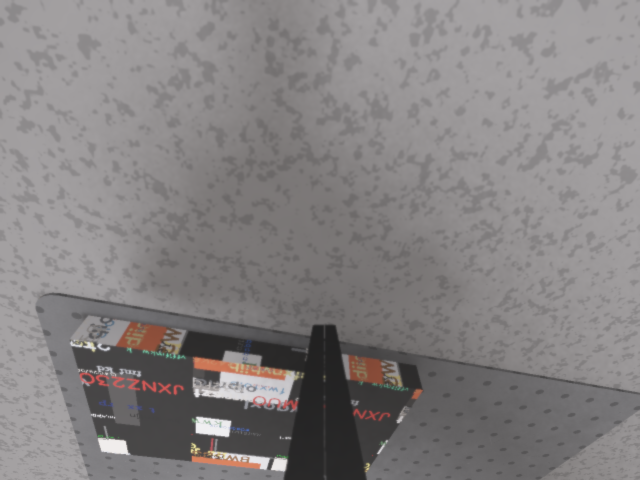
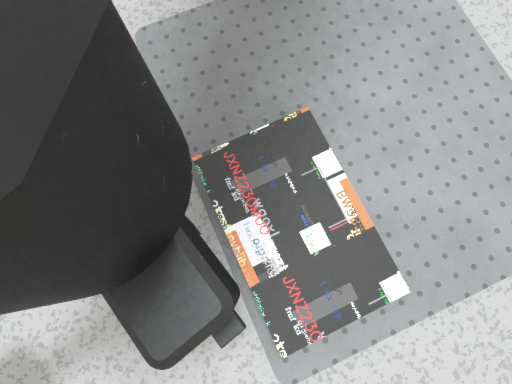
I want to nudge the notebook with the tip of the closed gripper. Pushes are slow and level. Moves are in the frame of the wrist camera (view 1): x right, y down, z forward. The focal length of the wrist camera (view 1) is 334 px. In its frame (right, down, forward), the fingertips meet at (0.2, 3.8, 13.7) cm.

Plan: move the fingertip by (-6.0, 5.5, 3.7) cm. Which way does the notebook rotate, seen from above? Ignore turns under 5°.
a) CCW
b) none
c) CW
a

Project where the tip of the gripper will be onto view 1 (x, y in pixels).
(209, 416)

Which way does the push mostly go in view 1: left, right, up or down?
left

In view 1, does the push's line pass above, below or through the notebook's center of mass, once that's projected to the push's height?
Above it
